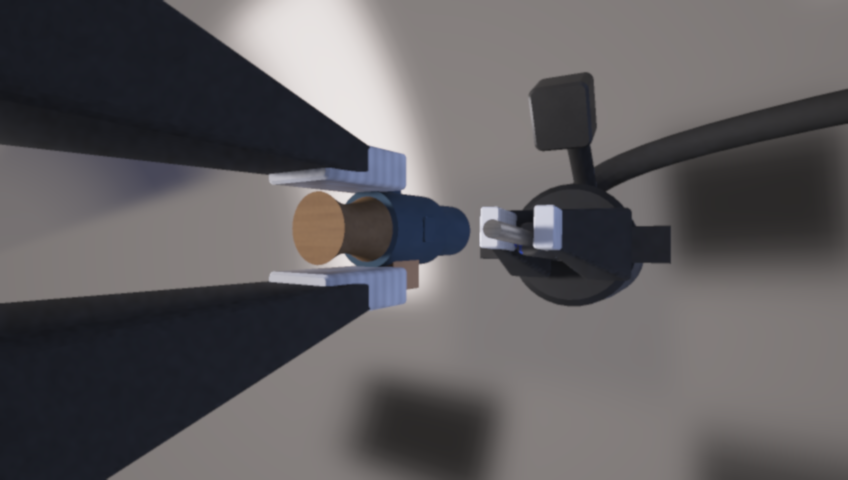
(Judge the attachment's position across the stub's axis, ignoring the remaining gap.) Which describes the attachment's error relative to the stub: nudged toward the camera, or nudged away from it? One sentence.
It's nudged away from the camera.

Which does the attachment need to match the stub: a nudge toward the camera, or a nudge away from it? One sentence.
It needs a nudge toward the camera.

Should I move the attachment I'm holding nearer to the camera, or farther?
I should move it nearer.

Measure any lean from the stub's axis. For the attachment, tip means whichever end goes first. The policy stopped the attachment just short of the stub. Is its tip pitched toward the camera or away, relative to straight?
Its tip is pitched toward the camera.

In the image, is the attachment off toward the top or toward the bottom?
Bottom

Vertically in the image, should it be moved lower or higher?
Higher

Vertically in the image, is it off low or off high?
Low

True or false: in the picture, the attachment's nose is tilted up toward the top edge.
True
